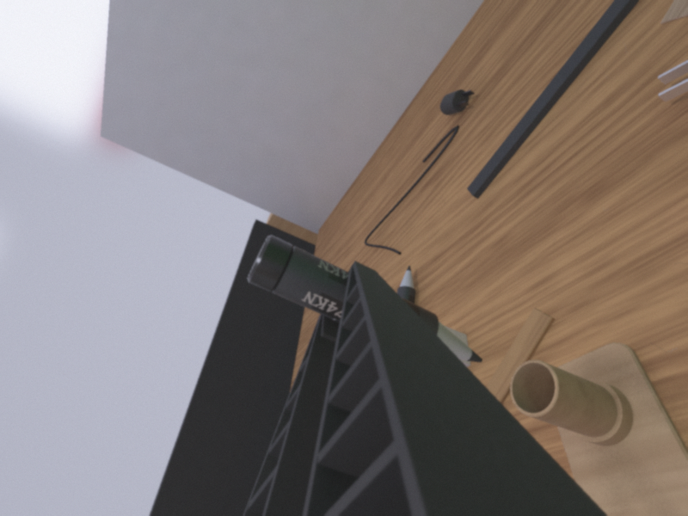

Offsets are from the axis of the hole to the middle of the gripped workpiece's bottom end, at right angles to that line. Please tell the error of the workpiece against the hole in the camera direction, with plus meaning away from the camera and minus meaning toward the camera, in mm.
+0.9 mm

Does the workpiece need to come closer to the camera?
Yes.

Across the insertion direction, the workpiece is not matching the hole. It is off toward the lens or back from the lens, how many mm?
Back from the lens, 0.9 mm.

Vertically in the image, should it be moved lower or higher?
Lower

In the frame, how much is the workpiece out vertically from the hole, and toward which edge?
2.7 mm, toward the top edge

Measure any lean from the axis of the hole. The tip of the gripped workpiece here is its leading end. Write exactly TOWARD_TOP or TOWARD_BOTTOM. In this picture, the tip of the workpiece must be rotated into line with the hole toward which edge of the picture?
TOWARD_TOP

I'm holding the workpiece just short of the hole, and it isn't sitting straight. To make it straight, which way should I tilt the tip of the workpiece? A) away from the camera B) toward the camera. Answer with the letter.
A

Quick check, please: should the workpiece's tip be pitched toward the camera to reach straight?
No
